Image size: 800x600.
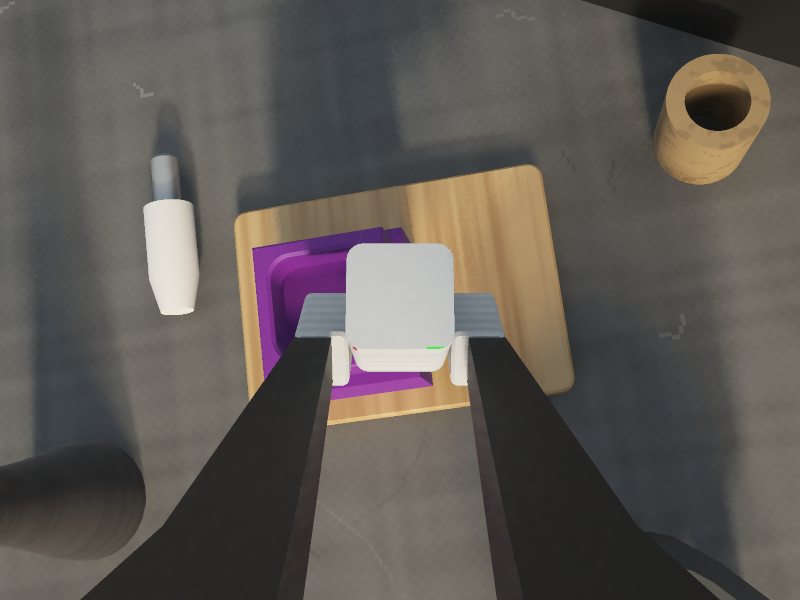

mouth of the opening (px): (322, 302)
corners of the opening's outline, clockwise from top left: (267, 259), (368, 243), (380, 346), (276, 361)
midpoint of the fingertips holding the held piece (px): (399, 317)
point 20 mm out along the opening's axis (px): (288, 277)
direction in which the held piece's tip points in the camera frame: [0.00, 0.20, 0.98]
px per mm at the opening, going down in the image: 6.1
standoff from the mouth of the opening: 2.3 mm
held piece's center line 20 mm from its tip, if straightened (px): (376, 304)
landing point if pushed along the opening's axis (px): (402, 329)
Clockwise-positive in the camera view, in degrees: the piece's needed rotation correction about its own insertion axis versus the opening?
-7°
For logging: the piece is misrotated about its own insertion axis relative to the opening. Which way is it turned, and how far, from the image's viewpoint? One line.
clockwise 7 degrees
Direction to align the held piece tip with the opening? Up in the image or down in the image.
up
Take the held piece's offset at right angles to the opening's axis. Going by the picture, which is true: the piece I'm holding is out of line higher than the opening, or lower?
lower
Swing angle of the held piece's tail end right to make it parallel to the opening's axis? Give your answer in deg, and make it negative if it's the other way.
-9
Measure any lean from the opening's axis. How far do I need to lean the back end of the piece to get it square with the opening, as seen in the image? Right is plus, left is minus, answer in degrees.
-9°
